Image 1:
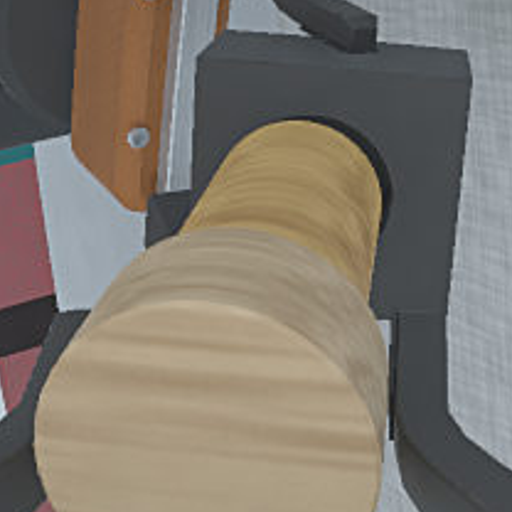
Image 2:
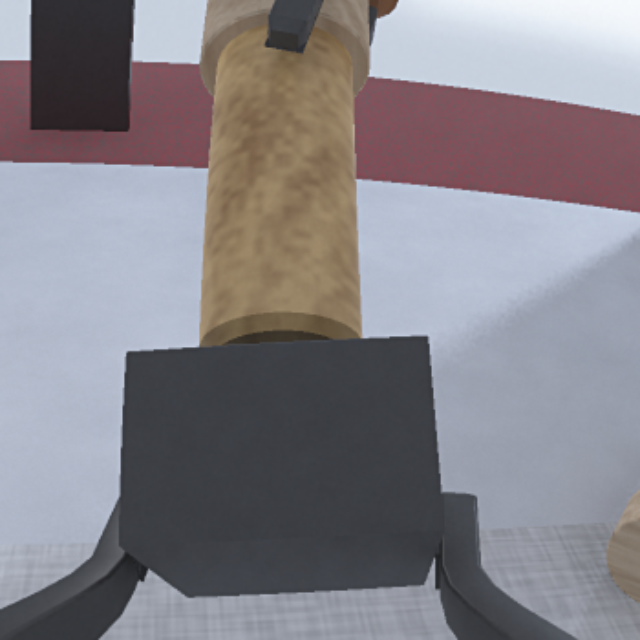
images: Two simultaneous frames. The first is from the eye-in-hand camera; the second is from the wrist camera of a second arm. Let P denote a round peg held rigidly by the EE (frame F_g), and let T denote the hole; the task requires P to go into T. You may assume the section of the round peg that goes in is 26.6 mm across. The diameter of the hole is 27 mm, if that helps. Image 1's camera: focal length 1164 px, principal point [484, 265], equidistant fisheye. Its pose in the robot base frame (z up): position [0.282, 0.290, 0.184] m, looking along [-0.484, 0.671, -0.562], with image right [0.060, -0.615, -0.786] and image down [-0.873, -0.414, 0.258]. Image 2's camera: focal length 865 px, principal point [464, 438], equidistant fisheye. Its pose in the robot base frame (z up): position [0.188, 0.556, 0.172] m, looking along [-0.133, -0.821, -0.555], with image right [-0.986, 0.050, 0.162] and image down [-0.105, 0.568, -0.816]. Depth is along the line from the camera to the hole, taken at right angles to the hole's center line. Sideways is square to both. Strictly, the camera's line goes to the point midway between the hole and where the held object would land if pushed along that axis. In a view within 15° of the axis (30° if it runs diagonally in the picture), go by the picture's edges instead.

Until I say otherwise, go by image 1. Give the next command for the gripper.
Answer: Shift the round peg 1.5 mm right and 0.6 mm to the far side. Then push it straight in.
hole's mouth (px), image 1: [310, 195]
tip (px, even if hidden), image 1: [298, 198]
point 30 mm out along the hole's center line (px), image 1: [289, 258]
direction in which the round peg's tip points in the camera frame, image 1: [-0.04, -0.35, 0.93]
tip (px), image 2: [281, 361]
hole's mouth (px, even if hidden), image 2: [288, 395]
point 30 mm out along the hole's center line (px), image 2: [287, 235]
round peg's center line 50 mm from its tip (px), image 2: [283, 118]
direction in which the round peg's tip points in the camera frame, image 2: [0.09, 0.95, -0.31]
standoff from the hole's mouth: 5.5 mm
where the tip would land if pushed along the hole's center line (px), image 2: [281, 392]
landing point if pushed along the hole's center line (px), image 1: [302, 188]
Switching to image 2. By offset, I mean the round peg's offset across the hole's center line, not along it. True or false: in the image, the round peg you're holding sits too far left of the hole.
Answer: True
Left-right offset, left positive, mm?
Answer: 1.0 mm
